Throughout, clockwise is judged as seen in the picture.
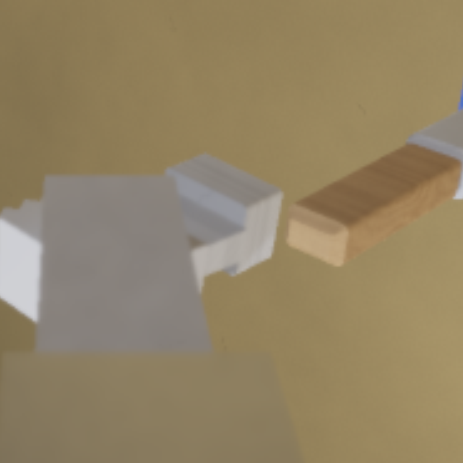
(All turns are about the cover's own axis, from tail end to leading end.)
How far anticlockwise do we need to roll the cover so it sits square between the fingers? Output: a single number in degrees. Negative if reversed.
5
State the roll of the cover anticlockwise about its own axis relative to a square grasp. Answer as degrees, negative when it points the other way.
-5
